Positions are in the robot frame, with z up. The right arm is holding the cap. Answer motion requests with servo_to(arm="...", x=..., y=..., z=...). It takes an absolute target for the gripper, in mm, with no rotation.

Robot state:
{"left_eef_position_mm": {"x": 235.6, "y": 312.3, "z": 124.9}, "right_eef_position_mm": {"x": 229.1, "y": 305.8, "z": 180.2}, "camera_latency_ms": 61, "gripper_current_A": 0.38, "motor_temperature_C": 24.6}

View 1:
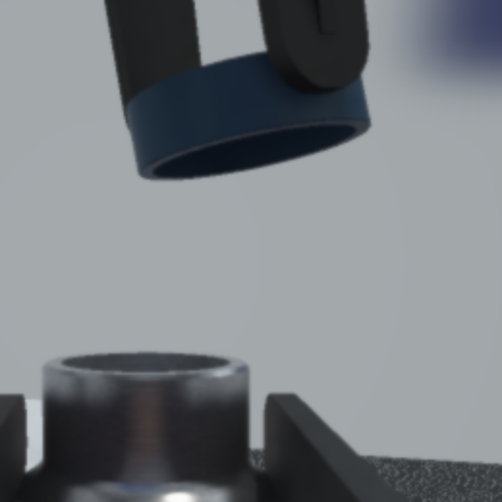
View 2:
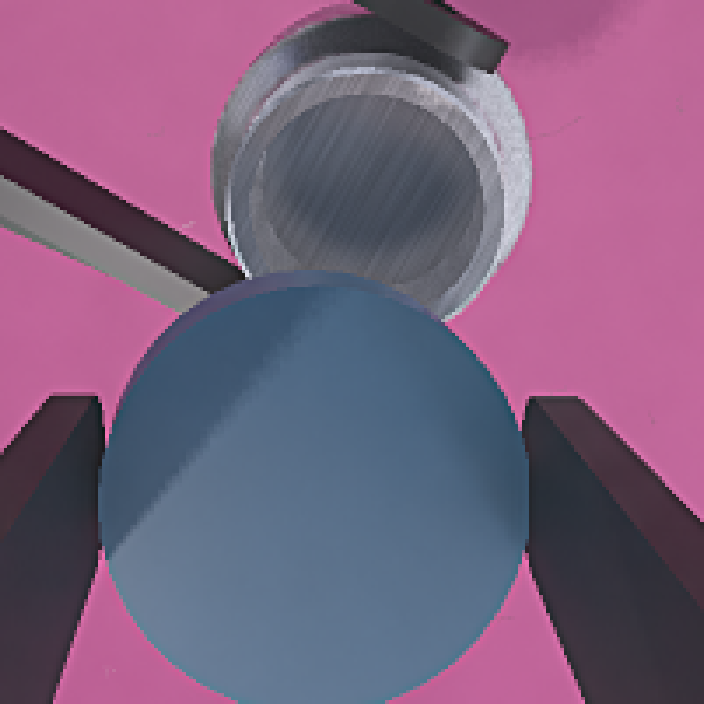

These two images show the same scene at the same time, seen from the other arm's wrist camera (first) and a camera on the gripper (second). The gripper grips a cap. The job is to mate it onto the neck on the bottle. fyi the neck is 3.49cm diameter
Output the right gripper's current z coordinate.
180.2 mm

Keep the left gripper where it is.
servo_to(arm="left", x=235.6, y=312.3, z=124.9)

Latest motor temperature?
24.6 C
